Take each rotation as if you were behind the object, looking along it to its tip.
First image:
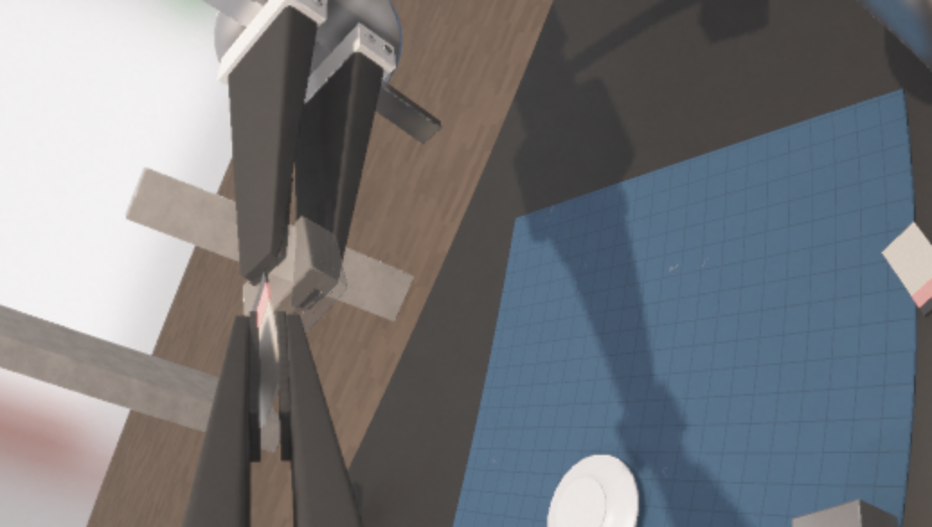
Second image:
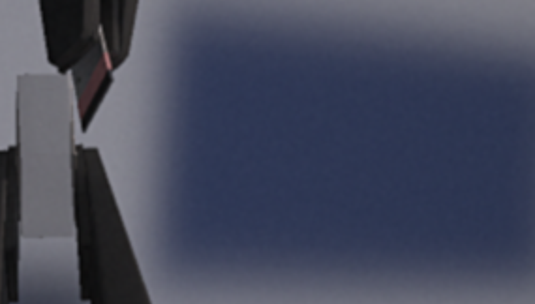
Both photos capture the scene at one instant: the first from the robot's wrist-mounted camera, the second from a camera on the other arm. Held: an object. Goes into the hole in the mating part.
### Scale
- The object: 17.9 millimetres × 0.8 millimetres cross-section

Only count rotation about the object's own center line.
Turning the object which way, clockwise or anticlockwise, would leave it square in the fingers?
anticlockwise
